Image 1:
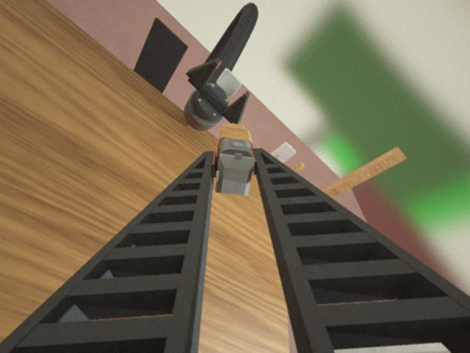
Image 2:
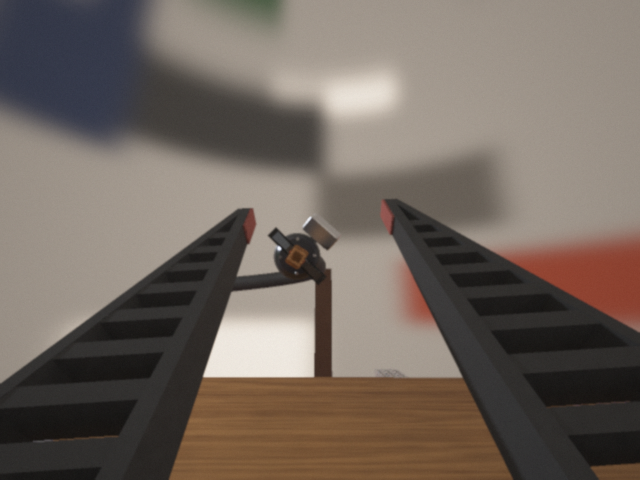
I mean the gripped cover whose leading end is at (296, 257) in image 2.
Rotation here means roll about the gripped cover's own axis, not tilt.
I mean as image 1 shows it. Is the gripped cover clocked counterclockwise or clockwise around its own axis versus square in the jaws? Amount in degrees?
12° clockwise

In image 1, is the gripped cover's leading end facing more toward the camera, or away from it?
Away

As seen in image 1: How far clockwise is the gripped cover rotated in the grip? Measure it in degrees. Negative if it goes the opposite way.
12

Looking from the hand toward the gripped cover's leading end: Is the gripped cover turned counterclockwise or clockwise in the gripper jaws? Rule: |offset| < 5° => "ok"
Clockwise

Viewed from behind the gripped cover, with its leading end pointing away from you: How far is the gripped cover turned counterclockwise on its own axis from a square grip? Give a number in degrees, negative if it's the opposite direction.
-12

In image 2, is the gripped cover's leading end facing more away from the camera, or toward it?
Toward
